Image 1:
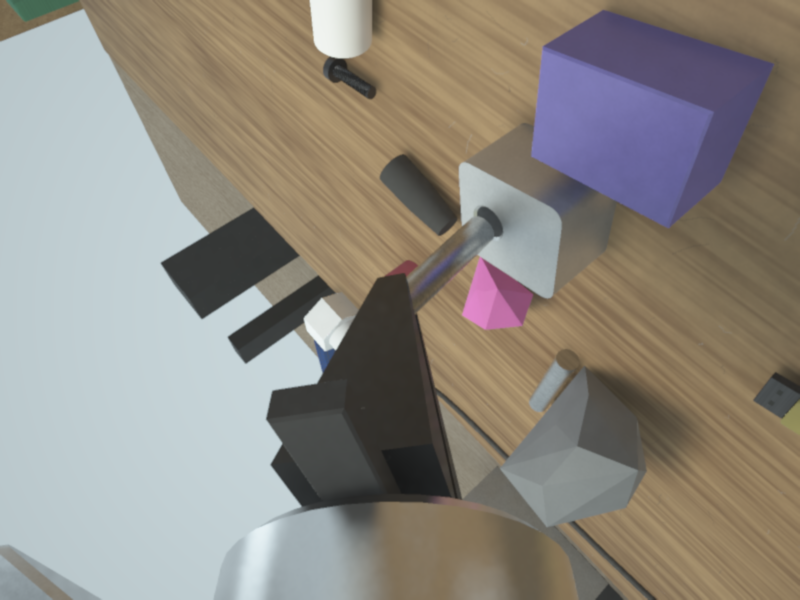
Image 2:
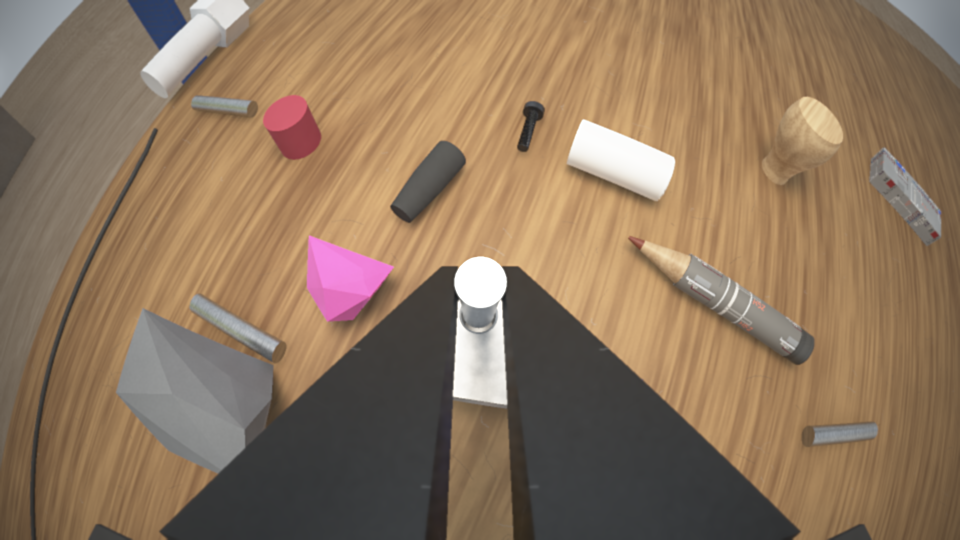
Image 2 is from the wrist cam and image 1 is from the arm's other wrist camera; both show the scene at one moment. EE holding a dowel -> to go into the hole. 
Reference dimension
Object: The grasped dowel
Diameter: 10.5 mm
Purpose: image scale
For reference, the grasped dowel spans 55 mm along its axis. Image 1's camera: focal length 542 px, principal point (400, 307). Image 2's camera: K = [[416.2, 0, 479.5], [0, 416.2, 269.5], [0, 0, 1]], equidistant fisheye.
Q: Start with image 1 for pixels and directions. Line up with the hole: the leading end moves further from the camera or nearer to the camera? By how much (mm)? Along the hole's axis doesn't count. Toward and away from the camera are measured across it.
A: Further, 0.4 mm

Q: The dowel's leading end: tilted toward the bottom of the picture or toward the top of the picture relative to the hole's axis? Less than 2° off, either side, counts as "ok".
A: Up

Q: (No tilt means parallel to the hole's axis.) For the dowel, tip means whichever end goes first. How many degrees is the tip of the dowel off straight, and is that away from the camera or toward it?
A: 7°, away from the camera

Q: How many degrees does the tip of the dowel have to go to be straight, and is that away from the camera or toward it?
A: 7°, toward the camera
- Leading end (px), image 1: (481, 229)
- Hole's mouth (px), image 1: (488, 223)
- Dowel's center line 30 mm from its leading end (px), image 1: (425, 281)
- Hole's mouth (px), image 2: (478, 314)
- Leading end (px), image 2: (478, 312)
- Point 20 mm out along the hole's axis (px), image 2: (478, 297)
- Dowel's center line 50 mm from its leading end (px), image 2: (480, 286)
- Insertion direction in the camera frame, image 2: [0.00, 0.36, 0.93]
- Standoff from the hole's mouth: 3.9 mm
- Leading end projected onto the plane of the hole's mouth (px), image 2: (478, 315)
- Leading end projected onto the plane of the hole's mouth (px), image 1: (489, 223)
